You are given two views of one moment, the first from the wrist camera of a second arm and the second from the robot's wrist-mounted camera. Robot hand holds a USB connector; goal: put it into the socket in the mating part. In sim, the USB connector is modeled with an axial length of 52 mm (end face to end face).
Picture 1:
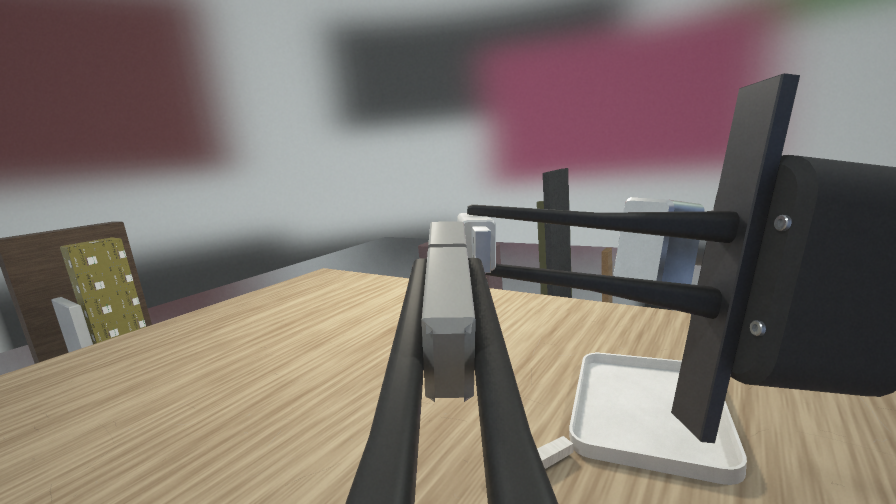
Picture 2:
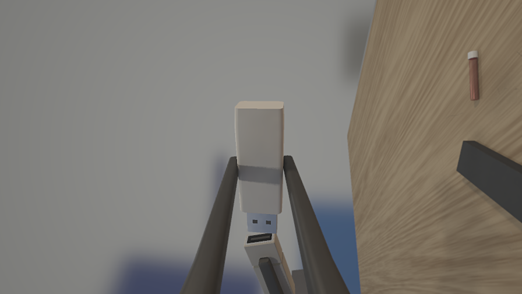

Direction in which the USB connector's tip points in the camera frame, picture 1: [0.01, 0.16, -0.99]
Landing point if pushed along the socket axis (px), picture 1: (487, 275)
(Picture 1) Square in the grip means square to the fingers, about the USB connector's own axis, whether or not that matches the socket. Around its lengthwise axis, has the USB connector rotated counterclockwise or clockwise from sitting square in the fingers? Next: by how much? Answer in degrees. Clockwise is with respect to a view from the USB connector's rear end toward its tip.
Clockwise, 8 deg
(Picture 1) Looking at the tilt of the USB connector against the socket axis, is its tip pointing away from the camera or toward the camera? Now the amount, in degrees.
Toward, 16 deg
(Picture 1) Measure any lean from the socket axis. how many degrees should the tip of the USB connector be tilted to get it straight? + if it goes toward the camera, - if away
-16°
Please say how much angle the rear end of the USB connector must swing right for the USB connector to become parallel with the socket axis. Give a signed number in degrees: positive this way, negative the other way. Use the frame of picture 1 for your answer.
2
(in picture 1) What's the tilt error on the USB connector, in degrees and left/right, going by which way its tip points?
2° right
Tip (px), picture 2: (262, 229)
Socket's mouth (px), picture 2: (259, 238)
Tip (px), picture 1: (482, 252)
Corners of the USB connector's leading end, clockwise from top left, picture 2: (249, 224), (277, 226), (276, 234), (247, 232)
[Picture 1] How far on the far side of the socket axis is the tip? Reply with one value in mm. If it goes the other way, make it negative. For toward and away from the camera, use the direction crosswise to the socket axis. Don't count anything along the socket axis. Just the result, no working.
7.8
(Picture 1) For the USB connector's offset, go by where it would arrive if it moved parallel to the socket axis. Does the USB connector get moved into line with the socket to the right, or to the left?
left
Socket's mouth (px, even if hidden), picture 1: (447, 251)
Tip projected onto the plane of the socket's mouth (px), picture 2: (271, 253)
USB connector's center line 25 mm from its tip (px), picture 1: (475, 240)
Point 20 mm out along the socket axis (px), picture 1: (447, 221)
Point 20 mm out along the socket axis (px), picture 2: (246, 204)
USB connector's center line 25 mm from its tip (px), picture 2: (261, 176)
